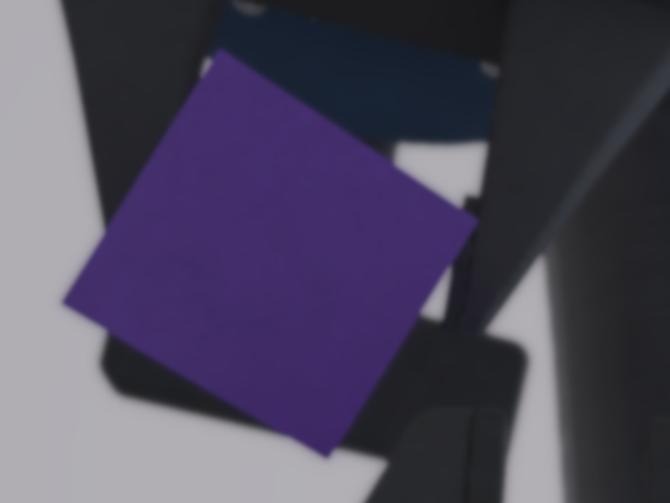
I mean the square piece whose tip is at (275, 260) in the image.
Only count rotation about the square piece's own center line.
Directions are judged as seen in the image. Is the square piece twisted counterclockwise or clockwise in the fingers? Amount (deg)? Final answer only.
Clockwise, 21°
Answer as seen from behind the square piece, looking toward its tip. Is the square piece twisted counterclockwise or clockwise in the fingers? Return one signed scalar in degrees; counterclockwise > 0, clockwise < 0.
21
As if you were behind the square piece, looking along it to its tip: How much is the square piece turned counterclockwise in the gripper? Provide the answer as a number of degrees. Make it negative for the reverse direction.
21
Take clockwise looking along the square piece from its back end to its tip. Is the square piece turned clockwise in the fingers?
No
